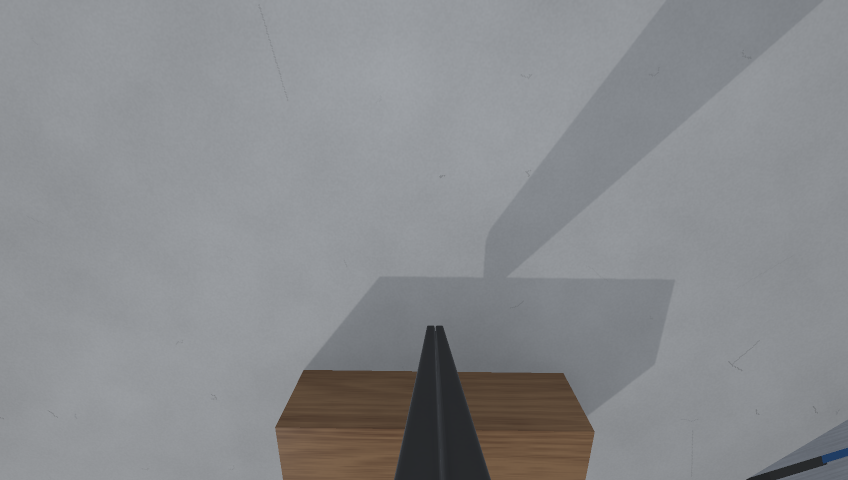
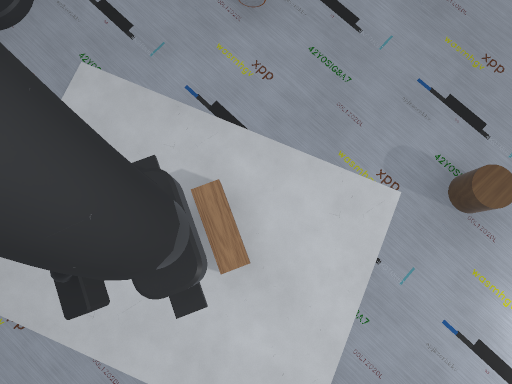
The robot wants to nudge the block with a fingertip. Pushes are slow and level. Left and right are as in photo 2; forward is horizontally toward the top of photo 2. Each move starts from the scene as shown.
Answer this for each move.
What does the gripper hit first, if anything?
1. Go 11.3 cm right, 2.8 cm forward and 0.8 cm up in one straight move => The block
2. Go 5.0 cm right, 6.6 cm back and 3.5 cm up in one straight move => Nothing
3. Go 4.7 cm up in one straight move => Nothing
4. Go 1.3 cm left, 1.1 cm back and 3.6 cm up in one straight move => Nothing
